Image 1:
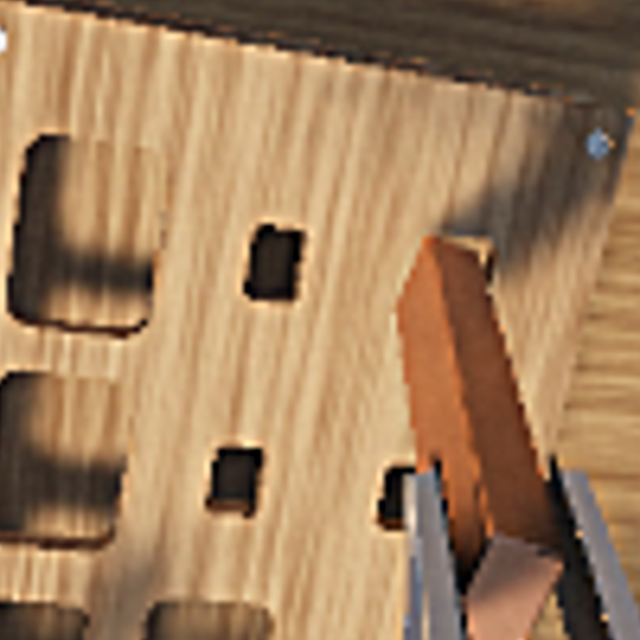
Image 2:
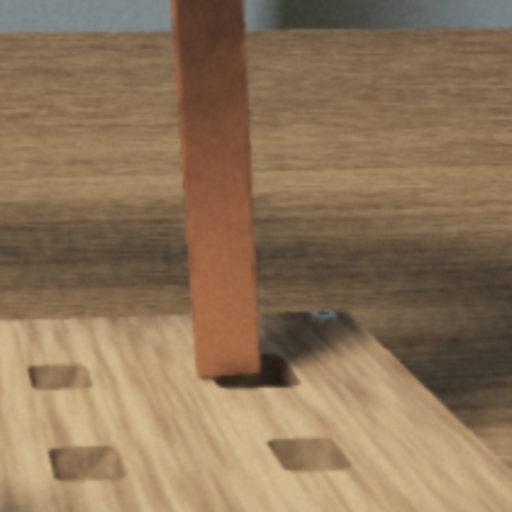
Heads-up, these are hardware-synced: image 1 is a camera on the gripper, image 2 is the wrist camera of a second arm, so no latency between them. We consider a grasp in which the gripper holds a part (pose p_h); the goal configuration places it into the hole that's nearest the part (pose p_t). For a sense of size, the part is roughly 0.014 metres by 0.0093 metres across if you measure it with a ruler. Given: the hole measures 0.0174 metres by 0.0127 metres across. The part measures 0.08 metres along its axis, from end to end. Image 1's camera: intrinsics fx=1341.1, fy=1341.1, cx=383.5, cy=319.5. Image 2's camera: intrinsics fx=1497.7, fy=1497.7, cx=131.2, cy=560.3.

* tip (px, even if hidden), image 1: (436, 280)
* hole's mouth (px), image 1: (451, 289)
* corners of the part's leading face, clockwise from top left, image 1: (427, 236), (475, 253), (444, 322), (397, 307)
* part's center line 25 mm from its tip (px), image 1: (452, 354)
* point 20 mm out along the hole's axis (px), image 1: (485, 329)
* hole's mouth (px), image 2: (249, 370)
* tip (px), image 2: (226, 357)
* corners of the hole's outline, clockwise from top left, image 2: (197, 355), (278, 352), (305, 386), (218, 389)
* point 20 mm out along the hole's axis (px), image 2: (255, 236)
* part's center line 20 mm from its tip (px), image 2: (219, 230)
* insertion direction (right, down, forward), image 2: [-0.01, 0.91, 0.41]
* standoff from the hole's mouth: 1.6 mm
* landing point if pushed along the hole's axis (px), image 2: (226, 368)
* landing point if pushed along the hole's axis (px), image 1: (433, 277)

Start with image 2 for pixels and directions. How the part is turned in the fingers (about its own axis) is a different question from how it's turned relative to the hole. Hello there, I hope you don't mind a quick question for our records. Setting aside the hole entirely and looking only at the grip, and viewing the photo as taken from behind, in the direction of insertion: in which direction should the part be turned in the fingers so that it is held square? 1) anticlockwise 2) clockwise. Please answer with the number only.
1

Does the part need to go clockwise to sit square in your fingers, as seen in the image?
No

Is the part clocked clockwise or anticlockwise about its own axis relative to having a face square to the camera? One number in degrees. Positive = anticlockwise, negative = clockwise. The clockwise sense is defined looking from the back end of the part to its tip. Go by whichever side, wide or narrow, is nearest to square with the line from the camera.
+1

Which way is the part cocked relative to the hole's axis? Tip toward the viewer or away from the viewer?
away

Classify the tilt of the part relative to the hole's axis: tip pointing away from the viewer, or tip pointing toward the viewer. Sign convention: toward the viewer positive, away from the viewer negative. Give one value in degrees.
-11

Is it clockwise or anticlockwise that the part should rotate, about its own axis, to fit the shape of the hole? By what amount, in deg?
9 degrees anticlockwise

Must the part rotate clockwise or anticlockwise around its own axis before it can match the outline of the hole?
anticlockwise
